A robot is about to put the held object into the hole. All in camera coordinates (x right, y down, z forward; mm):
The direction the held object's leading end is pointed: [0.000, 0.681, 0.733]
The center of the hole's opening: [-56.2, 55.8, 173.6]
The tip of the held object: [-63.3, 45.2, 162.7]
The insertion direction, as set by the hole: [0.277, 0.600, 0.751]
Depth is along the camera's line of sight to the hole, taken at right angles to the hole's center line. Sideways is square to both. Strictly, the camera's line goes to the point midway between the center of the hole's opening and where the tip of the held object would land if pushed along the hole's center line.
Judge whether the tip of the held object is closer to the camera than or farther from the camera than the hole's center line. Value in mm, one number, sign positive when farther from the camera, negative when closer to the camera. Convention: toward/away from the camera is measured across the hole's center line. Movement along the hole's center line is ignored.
+3.1
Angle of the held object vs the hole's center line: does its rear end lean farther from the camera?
no
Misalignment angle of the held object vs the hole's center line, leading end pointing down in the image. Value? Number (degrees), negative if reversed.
+12
